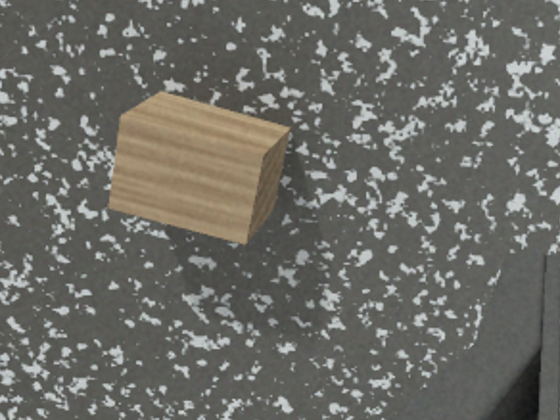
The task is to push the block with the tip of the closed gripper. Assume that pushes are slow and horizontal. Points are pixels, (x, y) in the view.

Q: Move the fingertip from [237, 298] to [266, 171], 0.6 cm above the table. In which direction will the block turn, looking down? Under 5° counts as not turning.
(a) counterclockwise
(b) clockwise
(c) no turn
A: a

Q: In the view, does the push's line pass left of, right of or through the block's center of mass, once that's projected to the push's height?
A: Right of it

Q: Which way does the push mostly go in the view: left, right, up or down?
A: up
